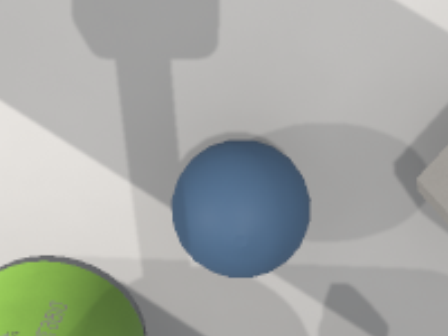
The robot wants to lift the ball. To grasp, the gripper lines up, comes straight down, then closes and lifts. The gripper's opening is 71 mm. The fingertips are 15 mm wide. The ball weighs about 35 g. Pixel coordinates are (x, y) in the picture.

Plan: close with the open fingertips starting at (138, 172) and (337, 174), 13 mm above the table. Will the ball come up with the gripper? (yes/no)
yes
